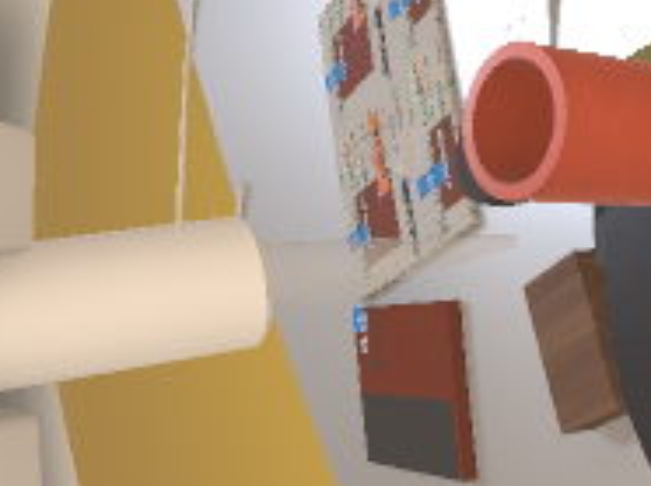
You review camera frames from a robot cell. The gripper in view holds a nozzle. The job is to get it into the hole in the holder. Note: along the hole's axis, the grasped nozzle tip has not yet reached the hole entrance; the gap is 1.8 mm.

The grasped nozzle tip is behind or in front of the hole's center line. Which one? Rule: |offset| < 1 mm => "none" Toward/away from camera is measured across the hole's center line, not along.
In front
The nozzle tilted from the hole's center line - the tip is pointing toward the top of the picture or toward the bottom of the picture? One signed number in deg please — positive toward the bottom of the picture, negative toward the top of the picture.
-8
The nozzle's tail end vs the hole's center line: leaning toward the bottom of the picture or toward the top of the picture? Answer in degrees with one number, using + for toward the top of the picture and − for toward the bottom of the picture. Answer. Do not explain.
-8
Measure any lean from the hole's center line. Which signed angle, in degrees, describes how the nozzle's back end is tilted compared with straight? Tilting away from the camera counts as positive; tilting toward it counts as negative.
+8°
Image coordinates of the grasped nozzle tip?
(513, 240)
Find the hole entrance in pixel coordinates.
(511, 120)
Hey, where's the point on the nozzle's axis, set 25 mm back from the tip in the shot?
(284, 275)
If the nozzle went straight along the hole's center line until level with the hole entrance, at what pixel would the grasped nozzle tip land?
(527, 240)
